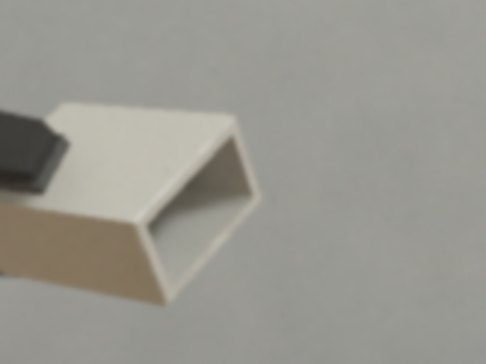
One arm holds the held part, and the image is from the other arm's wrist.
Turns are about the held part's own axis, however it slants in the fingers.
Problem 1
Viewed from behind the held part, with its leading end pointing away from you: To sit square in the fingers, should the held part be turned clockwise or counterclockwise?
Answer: clockwise
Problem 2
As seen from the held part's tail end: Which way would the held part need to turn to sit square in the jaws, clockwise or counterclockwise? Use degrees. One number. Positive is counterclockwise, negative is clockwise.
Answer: -20
